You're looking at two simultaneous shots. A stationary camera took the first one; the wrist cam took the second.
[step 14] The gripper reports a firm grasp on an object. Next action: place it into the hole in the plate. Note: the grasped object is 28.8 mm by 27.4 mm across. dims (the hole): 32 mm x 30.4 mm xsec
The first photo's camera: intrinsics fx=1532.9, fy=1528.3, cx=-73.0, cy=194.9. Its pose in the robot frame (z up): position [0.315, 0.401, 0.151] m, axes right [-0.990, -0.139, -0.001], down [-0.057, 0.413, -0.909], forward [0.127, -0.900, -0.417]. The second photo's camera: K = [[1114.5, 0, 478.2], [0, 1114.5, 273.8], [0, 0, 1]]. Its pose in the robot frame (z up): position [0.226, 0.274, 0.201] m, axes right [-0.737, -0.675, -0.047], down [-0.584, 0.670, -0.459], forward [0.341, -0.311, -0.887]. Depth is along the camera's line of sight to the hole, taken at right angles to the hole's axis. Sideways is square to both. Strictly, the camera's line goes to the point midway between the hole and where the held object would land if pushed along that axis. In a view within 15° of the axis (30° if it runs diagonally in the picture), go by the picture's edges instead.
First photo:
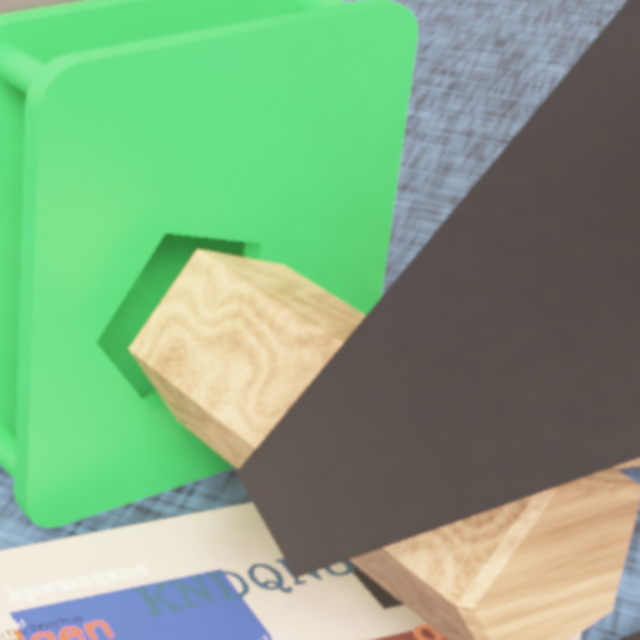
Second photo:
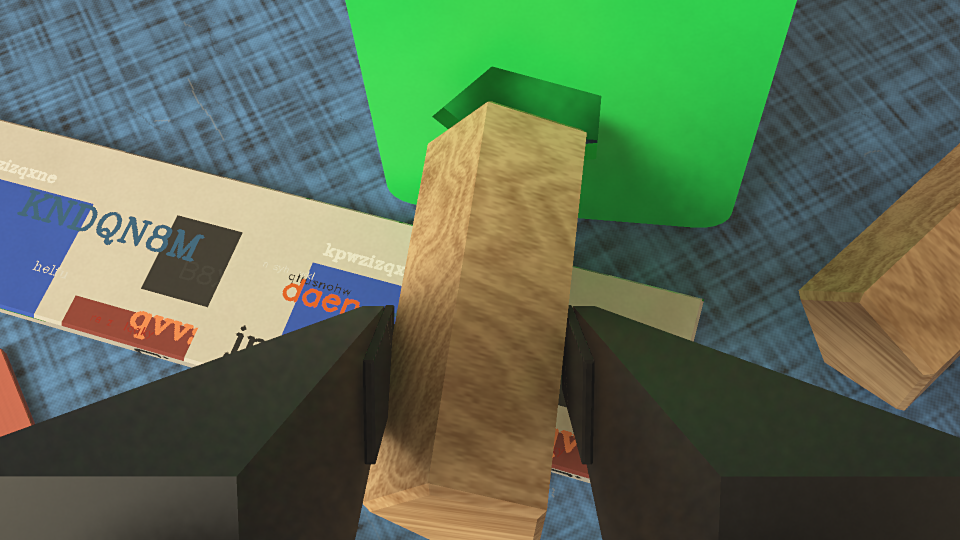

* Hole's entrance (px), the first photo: (186, 317)
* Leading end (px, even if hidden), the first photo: (207, 327)
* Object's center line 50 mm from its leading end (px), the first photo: (447, 498)
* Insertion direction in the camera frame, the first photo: [-0.46, -0.37, 0.81]
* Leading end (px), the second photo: (513, 148)
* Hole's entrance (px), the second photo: (523, 123)
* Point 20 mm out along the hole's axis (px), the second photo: (511, 218)
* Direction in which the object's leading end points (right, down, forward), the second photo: [0.13, -0.88, 0.46]
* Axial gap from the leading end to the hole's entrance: 7 mm
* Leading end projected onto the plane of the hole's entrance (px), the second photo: (517, 117)
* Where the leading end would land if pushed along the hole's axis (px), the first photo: (181, 308)
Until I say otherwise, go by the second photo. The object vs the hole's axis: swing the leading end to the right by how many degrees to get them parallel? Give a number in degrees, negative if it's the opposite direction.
-1
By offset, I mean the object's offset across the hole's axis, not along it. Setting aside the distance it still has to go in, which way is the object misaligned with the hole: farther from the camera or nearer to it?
Nearer
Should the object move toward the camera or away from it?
away
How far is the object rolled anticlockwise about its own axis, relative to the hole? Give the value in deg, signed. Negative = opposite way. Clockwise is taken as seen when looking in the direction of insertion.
-3
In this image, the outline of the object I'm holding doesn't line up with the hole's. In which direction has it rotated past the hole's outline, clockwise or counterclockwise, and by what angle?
Clockwise, 3°.
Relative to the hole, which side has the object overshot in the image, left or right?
Left
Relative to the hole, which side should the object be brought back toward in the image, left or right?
Right
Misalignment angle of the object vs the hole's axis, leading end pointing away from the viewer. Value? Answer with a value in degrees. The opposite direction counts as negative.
1
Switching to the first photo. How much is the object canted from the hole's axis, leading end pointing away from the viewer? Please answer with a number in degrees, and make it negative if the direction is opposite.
1
